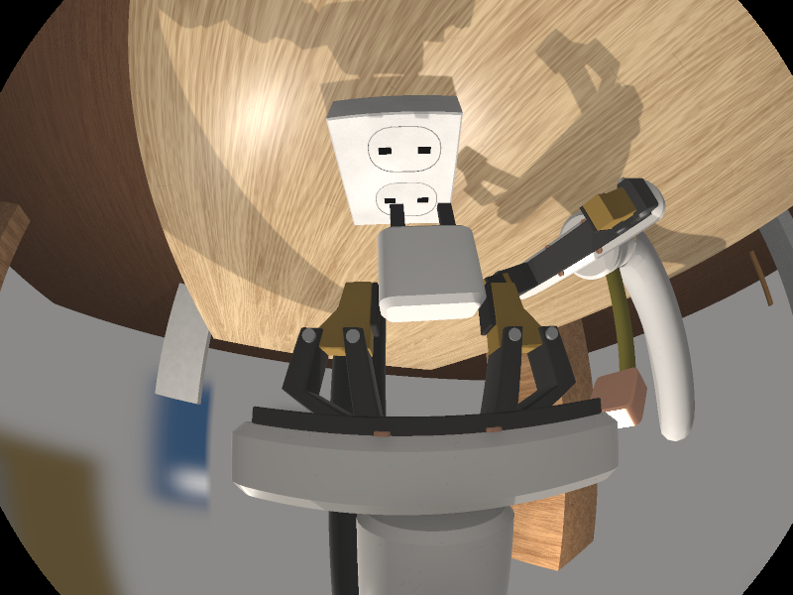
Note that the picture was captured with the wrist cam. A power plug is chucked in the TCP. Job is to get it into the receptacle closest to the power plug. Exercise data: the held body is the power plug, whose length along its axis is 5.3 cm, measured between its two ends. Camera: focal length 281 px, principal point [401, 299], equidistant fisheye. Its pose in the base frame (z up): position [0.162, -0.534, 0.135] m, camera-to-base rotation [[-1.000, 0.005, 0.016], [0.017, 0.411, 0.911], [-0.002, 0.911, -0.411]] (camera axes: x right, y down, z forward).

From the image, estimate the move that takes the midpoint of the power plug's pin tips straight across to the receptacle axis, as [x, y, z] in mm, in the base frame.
[7.0, -1.2, 0.0]
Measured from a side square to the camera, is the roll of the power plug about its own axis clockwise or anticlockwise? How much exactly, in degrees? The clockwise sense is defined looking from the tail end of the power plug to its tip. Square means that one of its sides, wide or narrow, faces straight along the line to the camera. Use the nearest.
clockwise, 8.1°
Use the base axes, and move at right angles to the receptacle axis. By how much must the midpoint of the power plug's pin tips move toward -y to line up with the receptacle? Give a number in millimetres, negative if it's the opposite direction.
1.2
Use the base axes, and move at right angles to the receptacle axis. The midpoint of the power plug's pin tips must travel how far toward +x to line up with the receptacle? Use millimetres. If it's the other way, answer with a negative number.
7.0
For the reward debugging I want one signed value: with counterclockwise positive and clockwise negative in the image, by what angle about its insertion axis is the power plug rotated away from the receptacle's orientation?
-2.2°
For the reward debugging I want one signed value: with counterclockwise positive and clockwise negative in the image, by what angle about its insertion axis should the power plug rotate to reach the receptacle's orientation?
2.2°
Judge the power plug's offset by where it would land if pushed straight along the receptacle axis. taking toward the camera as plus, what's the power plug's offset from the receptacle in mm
-1.5 mm
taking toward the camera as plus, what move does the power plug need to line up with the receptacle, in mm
+1.5 mm
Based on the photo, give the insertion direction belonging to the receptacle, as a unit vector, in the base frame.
[0.00, 0.00, -1.00]
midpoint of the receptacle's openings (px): [404, 150]
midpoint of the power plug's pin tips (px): [420, 205]
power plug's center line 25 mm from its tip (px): [425, 249]
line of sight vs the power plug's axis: 46.9°
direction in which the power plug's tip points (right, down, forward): [-0.05, -0.91, 0.41]
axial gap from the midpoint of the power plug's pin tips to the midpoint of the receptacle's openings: 42.7 mm
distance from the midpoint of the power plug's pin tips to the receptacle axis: 7.1 mm
